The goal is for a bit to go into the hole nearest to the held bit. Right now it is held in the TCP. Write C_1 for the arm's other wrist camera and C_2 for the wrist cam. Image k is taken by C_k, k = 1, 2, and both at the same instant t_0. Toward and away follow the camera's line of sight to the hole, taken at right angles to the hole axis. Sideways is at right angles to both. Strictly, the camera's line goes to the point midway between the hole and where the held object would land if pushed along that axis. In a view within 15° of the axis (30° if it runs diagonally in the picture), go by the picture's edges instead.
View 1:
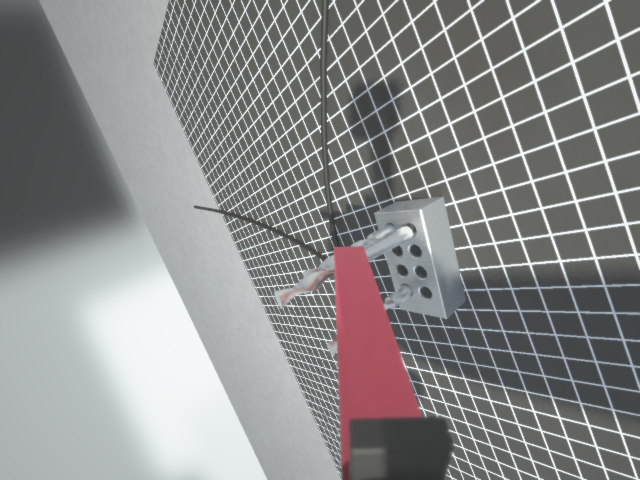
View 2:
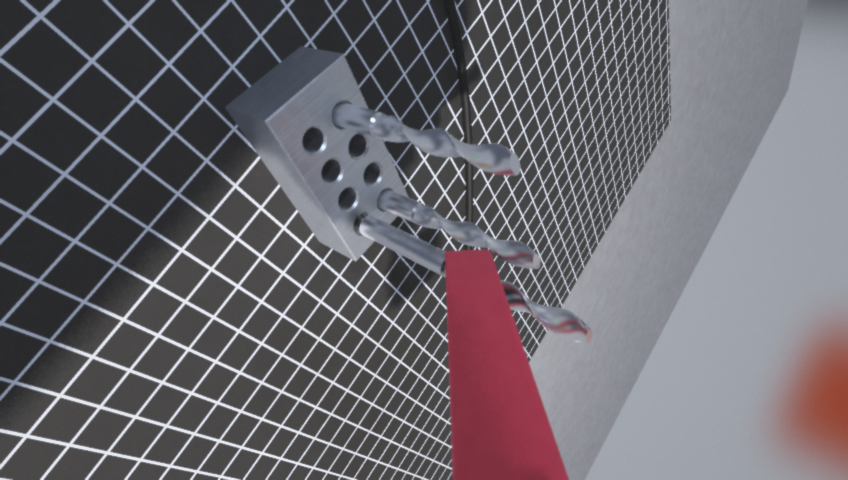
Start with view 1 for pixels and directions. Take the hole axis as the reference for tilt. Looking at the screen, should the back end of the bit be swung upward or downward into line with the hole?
downward
